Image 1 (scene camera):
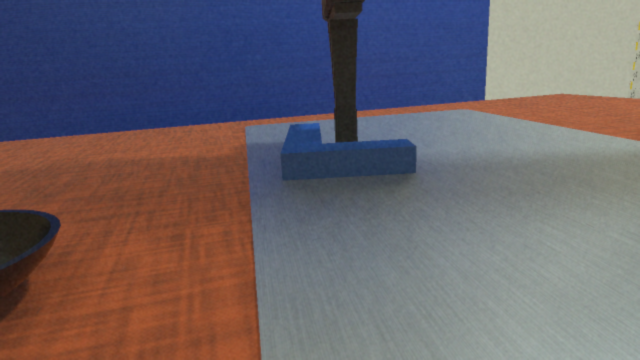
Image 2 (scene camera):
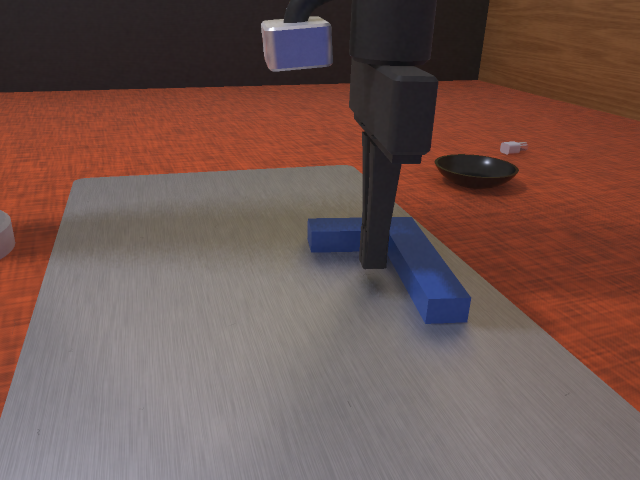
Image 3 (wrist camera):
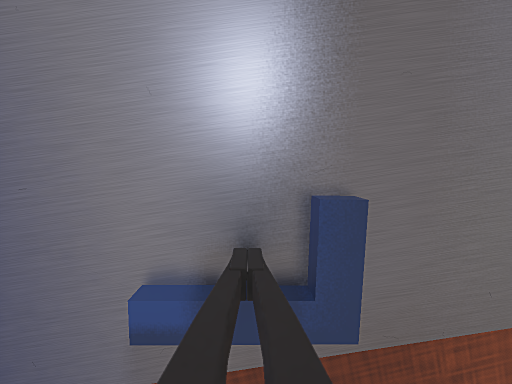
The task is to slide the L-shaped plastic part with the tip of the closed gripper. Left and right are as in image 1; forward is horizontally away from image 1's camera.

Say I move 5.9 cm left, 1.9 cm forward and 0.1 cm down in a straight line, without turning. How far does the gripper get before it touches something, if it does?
About 1.2 cm
